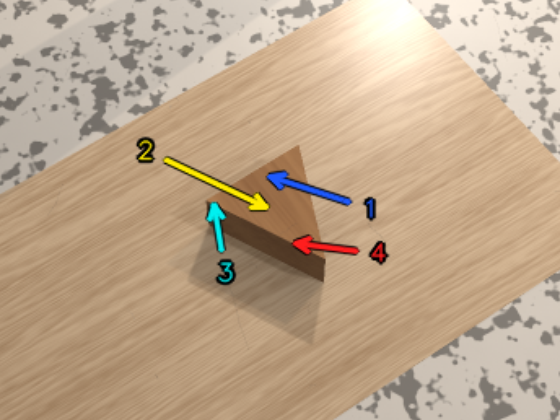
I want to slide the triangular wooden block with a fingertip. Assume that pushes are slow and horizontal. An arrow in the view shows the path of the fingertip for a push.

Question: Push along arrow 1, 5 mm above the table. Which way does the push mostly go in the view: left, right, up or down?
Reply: left

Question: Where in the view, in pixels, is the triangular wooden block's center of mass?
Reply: (276, 213)

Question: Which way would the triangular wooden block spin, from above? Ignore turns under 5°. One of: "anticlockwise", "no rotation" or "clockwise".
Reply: anticlockwise
